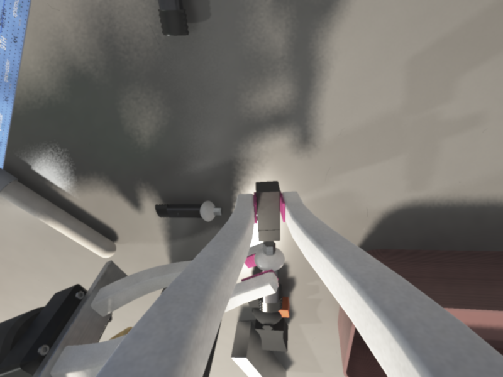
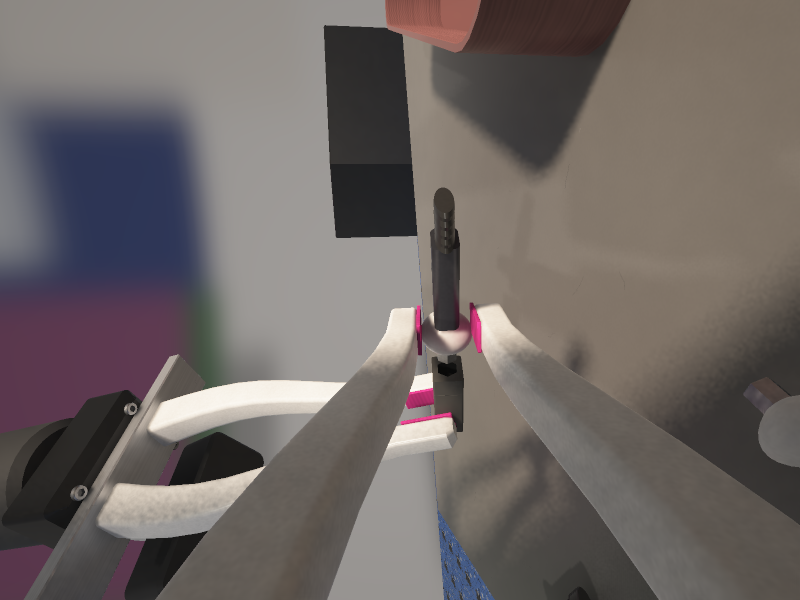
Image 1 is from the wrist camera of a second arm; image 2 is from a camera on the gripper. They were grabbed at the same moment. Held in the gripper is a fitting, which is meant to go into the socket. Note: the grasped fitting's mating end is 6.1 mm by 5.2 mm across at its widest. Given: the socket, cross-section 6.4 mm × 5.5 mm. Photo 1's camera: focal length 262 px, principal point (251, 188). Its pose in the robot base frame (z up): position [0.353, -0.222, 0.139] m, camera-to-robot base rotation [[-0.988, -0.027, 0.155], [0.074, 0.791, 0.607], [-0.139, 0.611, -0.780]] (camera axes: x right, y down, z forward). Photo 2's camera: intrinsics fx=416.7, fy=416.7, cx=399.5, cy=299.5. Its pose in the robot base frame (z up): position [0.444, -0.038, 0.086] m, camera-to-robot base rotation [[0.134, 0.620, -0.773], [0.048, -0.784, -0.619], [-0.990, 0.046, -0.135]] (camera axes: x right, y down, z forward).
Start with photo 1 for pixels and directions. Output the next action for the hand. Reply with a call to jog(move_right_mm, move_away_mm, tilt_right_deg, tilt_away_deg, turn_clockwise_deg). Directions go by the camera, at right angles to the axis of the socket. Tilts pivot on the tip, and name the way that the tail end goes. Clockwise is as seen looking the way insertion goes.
jog(-0.1, 0.0, 0, 0, 0)
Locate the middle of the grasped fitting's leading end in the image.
(269, 243)
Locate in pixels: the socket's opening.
(268, 234)
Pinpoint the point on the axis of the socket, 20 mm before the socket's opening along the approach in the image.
(269, 265)
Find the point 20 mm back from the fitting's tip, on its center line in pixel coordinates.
(269, 272)
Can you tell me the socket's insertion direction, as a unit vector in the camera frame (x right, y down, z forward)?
[-0.05, -0.87, -0.50]
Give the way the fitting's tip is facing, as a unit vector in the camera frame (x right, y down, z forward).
[-0.05, -0.87, -0.50]
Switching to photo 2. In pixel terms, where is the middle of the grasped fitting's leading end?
(446, 356)
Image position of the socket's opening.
(447, 368)
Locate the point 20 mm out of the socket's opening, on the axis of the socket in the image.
(446, 318)
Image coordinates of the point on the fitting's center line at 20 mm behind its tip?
(445, 304)
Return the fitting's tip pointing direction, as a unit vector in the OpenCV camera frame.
[0.08, 0.77, 0.64]
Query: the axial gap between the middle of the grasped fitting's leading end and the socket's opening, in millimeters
5 mm
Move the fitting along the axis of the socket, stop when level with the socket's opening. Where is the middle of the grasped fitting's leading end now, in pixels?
(447, 368)
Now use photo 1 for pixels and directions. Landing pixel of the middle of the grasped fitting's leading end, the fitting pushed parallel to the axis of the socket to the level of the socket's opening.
(268, 234)
